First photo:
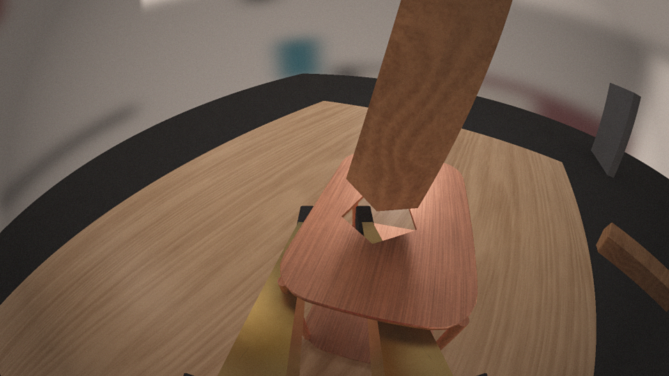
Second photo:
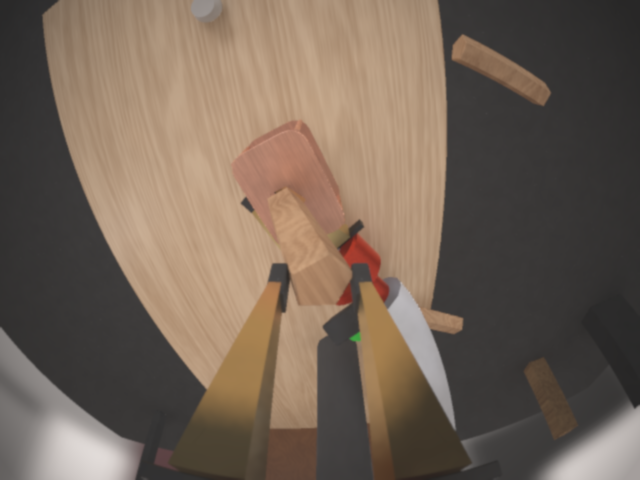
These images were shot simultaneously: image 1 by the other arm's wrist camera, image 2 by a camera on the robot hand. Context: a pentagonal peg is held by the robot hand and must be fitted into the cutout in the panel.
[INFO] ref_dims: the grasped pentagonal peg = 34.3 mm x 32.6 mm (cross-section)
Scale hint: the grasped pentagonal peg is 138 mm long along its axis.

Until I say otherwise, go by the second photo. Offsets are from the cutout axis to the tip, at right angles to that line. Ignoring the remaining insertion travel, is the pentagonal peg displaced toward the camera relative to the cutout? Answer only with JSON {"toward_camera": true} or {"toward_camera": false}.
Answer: {"toward_camera": true}

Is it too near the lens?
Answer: Yes

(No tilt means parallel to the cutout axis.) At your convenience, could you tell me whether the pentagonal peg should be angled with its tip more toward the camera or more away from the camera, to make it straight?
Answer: Toward

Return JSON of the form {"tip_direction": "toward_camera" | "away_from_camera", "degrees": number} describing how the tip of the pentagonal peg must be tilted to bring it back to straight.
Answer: {"tip_direction": "toward_camera", "degrees": 11}

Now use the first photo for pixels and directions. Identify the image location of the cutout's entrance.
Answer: (380, 215)

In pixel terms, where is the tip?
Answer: (383, 188)

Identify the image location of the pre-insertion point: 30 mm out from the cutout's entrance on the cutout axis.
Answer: (385, 160)

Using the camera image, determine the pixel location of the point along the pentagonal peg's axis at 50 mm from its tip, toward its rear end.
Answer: (426, 84)

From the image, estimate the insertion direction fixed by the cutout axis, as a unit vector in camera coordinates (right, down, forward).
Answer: [0.05, 0.82, 0.57]

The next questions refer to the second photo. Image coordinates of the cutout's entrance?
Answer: (287, 202)

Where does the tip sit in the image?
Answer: (284, 205)

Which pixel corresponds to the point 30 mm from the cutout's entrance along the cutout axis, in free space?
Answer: (284, 215)

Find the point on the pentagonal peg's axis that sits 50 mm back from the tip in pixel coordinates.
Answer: (293, 223)

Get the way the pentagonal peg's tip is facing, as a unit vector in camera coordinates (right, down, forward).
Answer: [-0.25, -0.40, 0.88]

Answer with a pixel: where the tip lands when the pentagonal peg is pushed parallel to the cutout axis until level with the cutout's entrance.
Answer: (285, 199)

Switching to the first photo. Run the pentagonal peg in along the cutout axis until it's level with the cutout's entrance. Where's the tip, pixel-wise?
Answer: (381, 211)
